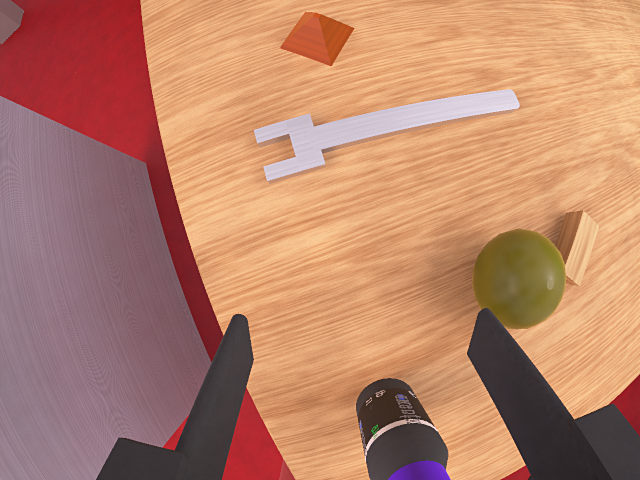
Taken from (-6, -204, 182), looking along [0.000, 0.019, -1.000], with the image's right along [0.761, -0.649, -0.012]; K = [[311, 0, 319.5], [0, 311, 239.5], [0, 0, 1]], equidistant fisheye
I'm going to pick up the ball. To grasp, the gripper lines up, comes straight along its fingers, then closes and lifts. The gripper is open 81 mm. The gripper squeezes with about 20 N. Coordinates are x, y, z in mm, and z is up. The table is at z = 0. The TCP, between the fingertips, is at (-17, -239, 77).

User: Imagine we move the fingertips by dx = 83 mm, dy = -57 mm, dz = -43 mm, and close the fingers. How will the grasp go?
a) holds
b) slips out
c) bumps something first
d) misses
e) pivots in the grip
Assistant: a
